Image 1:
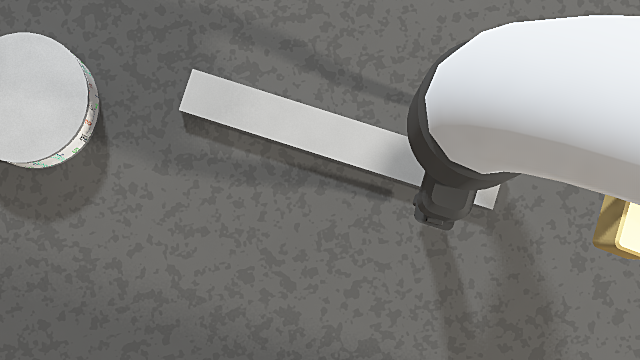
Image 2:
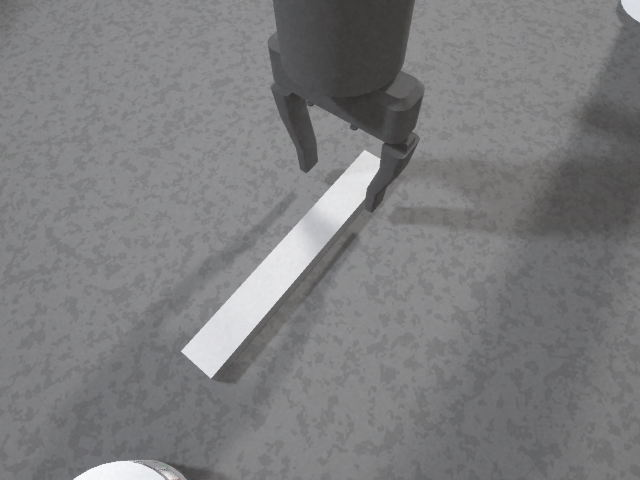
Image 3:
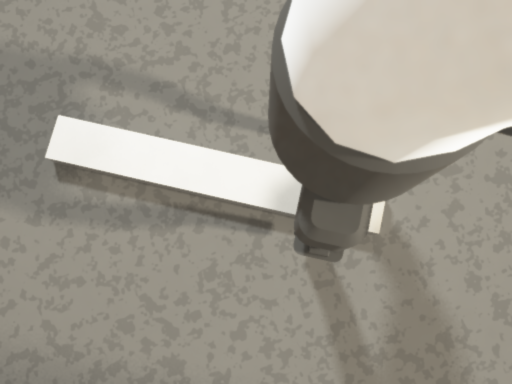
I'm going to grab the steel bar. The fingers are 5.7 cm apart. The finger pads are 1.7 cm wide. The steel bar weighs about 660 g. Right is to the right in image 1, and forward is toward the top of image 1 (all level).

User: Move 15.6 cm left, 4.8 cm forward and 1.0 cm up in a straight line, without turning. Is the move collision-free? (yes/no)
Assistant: yes
